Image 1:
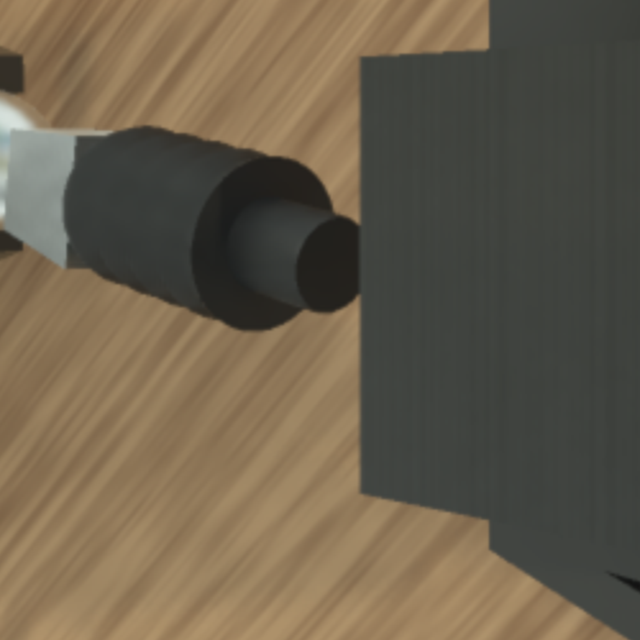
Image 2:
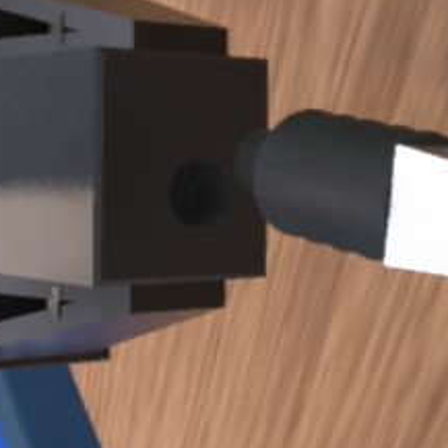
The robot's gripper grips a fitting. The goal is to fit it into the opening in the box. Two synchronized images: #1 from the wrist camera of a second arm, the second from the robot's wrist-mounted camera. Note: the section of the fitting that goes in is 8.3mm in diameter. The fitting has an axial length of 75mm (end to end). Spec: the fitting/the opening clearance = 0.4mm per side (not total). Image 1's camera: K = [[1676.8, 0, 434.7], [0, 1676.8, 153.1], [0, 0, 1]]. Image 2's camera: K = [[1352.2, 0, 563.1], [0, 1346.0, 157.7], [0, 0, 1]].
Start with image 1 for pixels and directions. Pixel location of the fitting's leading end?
x=334, y=265
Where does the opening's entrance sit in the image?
x=491, y=220
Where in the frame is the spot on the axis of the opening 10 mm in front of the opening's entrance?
x=397, y=216
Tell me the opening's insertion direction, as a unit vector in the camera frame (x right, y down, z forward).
[0.72, 0.00, -0.70]
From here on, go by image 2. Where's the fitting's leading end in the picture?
x=261, y=161
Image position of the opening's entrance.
x=200, y=192
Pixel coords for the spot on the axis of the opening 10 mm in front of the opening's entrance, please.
x=241, y=194
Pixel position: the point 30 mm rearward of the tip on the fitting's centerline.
x=426, y=202
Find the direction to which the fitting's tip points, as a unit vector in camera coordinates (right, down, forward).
[-0.74, -0.14, 0.66]
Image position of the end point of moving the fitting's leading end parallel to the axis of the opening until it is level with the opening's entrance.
x=193, y=161
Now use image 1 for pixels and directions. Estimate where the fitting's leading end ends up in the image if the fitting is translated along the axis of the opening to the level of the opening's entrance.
x=481, y=275
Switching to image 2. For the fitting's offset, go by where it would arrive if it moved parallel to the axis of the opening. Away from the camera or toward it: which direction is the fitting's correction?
Away from the camera.
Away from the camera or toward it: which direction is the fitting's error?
Toward the camera.
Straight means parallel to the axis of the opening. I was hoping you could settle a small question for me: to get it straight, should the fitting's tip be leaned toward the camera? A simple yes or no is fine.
No
